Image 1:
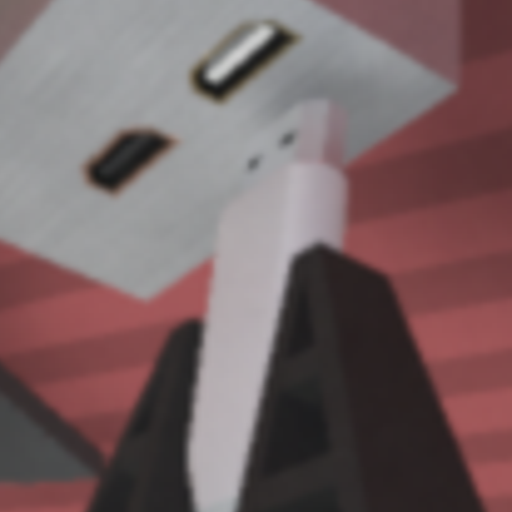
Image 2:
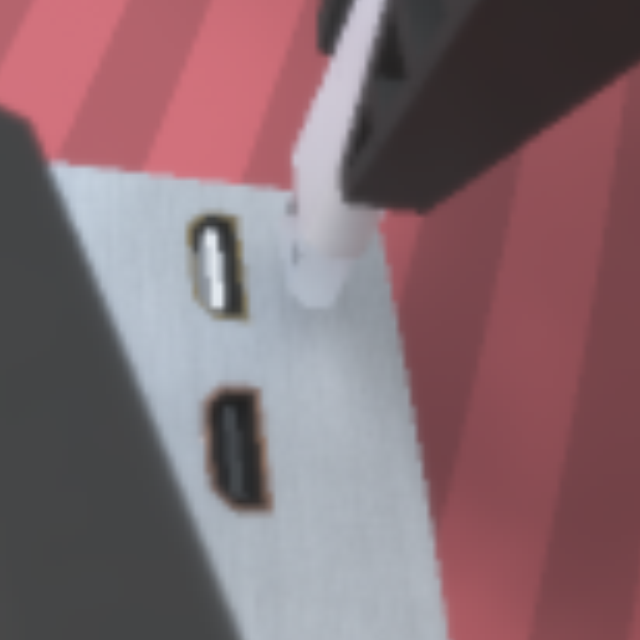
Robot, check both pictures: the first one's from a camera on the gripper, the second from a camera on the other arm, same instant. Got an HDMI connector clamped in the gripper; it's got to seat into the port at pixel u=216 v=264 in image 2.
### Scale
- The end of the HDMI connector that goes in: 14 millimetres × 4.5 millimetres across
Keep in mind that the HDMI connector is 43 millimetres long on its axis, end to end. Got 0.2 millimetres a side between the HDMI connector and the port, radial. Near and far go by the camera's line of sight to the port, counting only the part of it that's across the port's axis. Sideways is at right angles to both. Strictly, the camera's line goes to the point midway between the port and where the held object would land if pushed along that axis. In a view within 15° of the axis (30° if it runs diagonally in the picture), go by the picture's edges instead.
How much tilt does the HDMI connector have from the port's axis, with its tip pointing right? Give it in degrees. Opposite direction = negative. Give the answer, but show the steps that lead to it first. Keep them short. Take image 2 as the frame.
Tip at (303, 259)
10 mm back along its center line: (331, 196)
If it were straight, that would be at (330, 196)
The difference has a component of 1.1 px right
At about 9.57 px/mm, that's 1.1 / 9.57 = 0.1 mm
Its tail end leans asin(0.1 / 10) = 1° that way, so its tip points left
Answer: -1
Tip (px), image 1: (291, 128)
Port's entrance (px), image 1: (237, 60)
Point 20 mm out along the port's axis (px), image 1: (213, 215)
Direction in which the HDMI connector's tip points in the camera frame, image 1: [0.10, -0.89, 0.45]
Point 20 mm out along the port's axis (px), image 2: (266, 136)
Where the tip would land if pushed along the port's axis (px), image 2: (293, 282)
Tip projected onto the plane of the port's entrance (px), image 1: (294, 100)
